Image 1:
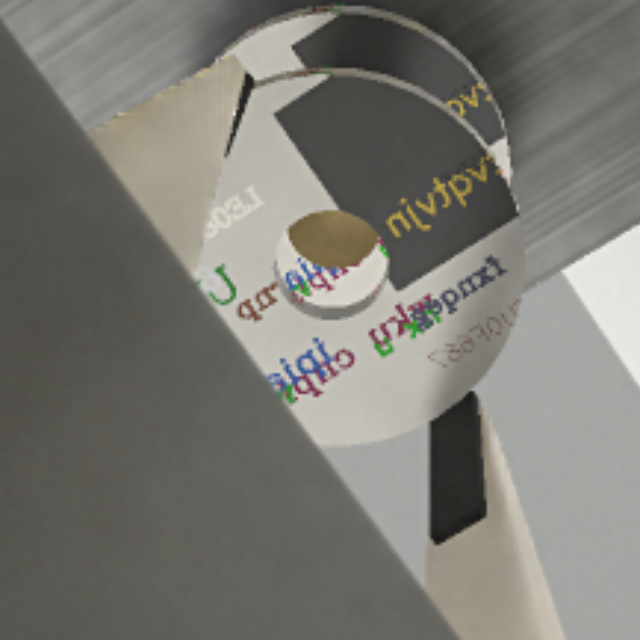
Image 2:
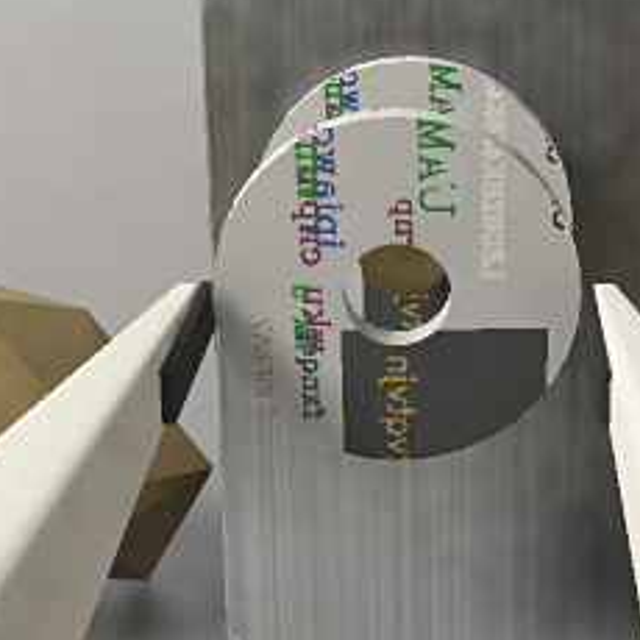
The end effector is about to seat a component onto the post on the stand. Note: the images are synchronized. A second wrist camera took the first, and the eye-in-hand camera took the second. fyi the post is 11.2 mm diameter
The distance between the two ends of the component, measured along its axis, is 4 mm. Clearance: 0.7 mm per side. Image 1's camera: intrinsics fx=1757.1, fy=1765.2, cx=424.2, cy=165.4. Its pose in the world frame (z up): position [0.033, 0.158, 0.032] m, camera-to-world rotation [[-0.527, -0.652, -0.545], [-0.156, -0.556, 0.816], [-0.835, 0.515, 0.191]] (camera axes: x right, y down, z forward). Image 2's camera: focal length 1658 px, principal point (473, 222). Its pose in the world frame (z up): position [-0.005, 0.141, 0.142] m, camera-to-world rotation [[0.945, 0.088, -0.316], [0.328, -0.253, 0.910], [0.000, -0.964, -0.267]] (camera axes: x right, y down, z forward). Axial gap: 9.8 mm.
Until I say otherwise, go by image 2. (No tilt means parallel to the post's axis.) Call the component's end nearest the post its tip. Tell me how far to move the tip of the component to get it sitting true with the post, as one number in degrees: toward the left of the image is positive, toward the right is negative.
-3°
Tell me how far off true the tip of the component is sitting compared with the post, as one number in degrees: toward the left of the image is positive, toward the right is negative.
3°
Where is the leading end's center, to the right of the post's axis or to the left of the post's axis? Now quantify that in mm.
0.1 mm right
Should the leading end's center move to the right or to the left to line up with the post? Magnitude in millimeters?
0.1 mm left
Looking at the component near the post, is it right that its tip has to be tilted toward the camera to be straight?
No
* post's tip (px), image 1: (333, 224)
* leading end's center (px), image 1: (332, 254)
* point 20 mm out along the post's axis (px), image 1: (322, 292)
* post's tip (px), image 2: (403, 254)
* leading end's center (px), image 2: (397, 282)
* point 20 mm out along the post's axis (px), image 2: (391, 305)
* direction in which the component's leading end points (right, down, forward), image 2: [-0.02, -0.33, 0.94]
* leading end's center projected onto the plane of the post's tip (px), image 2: (403, 258)
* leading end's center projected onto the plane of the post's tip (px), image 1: (337, 221)
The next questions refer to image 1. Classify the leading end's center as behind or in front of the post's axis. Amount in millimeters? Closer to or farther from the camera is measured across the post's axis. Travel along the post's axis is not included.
0.3 mm in front
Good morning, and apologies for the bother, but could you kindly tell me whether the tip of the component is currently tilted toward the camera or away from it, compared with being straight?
Away
